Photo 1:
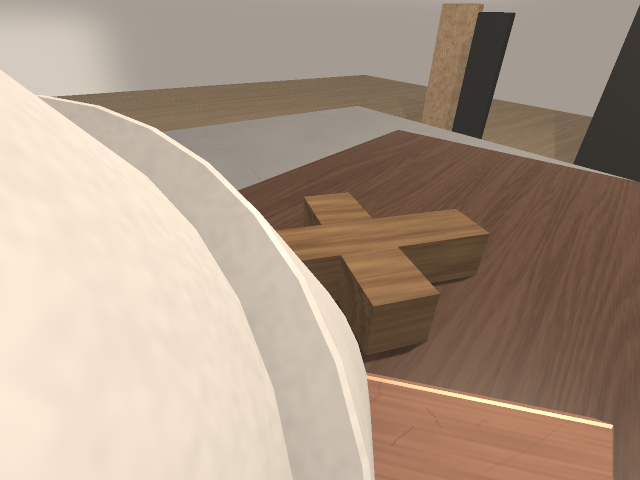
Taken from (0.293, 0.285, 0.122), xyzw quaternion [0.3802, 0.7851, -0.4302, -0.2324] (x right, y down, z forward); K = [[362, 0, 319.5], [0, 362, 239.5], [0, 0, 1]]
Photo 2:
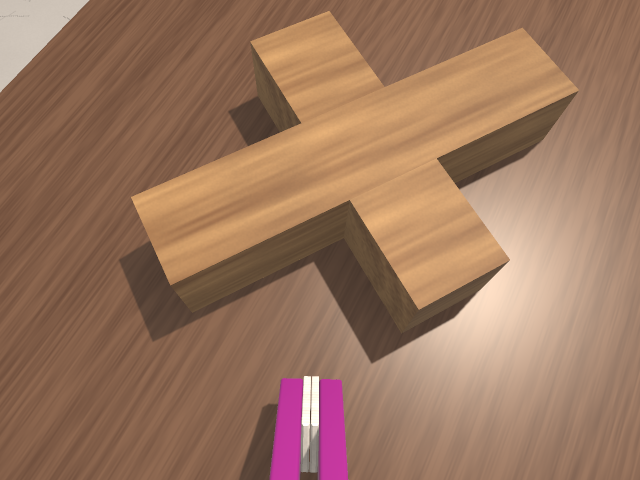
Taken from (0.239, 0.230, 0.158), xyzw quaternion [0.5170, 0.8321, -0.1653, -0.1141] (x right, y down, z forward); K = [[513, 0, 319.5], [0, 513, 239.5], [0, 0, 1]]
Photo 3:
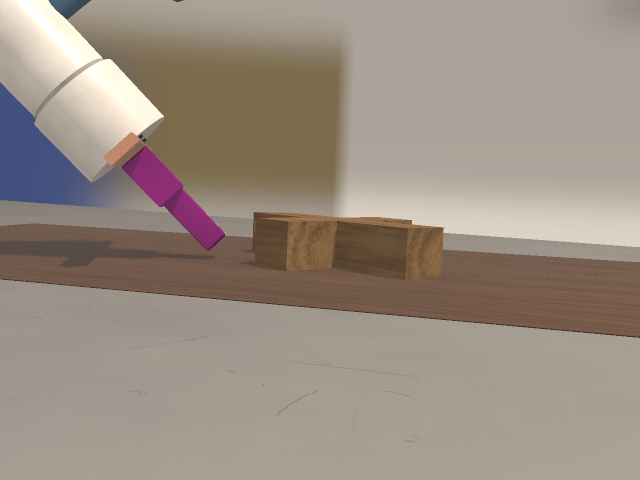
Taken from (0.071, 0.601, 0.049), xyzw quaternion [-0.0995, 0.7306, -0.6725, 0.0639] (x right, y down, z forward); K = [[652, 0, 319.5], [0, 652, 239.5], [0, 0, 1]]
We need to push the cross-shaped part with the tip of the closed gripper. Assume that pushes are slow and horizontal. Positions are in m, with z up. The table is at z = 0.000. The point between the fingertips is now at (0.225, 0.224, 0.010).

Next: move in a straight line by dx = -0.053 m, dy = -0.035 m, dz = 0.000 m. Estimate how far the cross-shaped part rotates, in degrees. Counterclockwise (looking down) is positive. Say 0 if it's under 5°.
-18

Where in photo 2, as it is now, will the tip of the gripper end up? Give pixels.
(285, 196)

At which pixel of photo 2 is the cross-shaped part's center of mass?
(363, 164)

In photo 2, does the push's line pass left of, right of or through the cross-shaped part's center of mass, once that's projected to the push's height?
Left of it
